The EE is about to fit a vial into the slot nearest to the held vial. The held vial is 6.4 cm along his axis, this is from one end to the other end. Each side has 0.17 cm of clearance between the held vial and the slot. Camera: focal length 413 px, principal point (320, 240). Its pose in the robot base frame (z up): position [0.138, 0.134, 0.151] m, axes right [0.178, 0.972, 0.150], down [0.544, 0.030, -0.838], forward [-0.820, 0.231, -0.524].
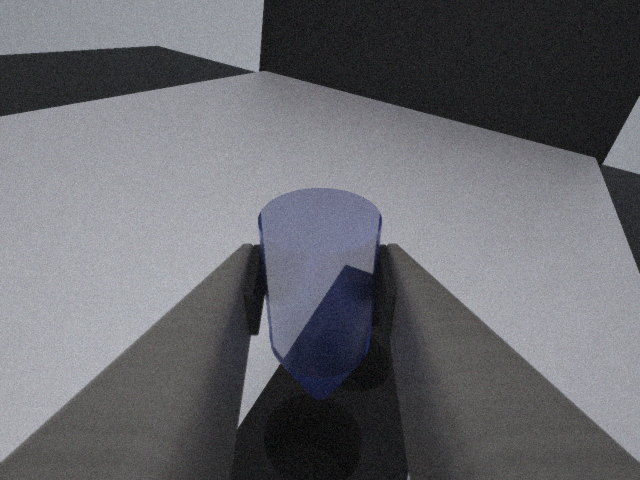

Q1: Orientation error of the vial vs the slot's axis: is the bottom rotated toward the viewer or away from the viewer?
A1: away
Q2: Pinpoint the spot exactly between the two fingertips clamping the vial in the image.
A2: (320, 264)
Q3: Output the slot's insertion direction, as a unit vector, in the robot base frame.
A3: [0.00, 0.00, -1.00]
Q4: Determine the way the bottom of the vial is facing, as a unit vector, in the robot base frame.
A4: [-0.03, 0.16, -0.99]
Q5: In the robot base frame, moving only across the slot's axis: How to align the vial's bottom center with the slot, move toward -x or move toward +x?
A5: +x
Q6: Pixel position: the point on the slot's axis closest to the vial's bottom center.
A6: (319, 412)
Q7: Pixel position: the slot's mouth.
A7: (313, 436)
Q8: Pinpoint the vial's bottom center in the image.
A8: (320, 390)
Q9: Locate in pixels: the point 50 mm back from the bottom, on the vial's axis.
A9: (320, 264)
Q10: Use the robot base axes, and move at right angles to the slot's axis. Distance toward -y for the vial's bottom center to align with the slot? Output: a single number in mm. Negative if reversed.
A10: 1.5
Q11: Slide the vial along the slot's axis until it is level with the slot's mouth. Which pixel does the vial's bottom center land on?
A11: (314, 414)
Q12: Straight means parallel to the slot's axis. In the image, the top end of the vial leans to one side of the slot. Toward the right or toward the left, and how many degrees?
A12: Toward the left, 8°
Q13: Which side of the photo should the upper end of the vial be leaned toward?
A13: The right.
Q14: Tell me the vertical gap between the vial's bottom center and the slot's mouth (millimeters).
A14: 12.2 mm
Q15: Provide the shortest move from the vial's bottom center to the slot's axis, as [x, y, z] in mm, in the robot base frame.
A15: [7.8, -1.5, 0.0]
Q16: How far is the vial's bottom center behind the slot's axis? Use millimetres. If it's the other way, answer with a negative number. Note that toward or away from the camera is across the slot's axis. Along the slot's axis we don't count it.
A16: 7.8
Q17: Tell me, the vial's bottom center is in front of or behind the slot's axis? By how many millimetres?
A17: behind, 7.8 mm
